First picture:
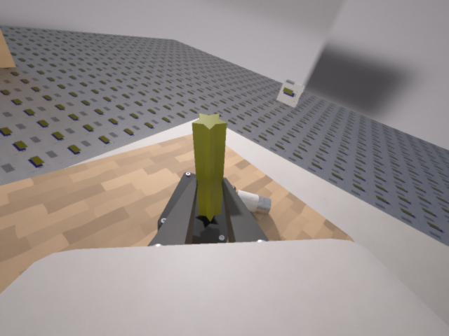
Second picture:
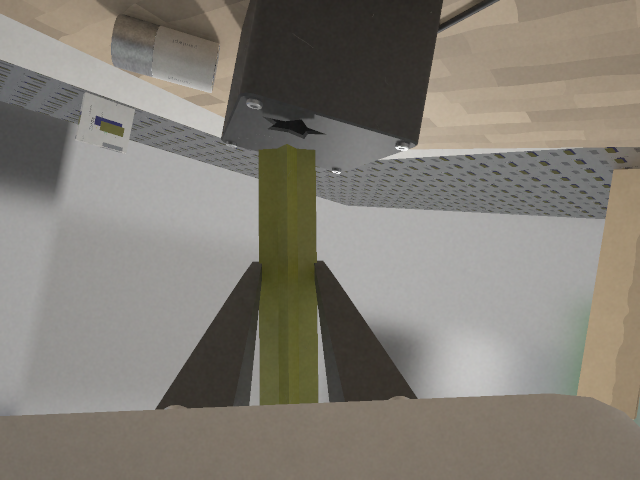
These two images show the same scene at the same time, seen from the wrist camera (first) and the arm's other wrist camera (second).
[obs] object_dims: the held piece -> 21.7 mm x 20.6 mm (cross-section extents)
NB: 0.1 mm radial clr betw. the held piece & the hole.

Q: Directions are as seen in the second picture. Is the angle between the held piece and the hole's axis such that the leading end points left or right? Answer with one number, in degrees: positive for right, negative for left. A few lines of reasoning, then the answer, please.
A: Leading end at (287, 152)
50 mm back along its center line: (288, 281)
If it were straight, that would be at (263, 279)
The difference has a component of 24.4 px right
At about 2.62 px/mm, that's 24.4 / 2.62 = 9.3 mm
Its rear end leans asin(9.3 / 50) = 11° that way, so its leading end points left
So: -11
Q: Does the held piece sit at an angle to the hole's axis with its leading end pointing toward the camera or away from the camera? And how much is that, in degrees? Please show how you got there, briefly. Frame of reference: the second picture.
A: If it were straight, the held piece would be seen about 77° from end-on
It's seen about 75° from end-on
Its rear end leans 77 - 75 = 2° toward the camera, so its leading end points away from the camera
So: away, 2 degrees
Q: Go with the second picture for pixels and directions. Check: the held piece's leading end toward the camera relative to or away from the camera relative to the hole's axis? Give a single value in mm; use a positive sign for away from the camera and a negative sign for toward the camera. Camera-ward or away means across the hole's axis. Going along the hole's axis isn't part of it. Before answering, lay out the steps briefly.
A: The second picture: leading end at (287, 152), hole at (292, 128)
The first picture: leading end at (210, 211), hole at (208, 217)
Let g be the gap along the axis, d the offset away from the second picture's camera, and s the offset to the right in the second picture
s ≈ -0.3 mm
In the second picture it looks 9.3 mm out along the axis: 0.96 g + 0.27 d = 9.3
In the first picture it looks 6.4 mm out along the axis: 0.59 g + 0.79 d - 0.16 s = 6.4
Solving: g = 9.4 mm, d = 1.0 mm
So: +1.0
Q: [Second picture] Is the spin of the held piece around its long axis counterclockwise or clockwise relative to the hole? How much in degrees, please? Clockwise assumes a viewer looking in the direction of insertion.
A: counterclockwise, 15 degrees
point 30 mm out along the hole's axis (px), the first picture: (213, 198)
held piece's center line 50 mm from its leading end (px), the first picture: (209, 175)
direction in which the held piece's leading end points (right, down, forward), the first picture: [-0.05, 0.74, 0.67]
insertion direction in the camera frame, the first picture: [-0.23, 0.75, 0.62]
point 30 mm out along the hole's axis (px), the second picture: (278, 204)
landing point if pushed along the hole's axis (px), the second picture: (291, 128)
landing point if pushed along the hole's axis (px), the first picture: (208, 217)
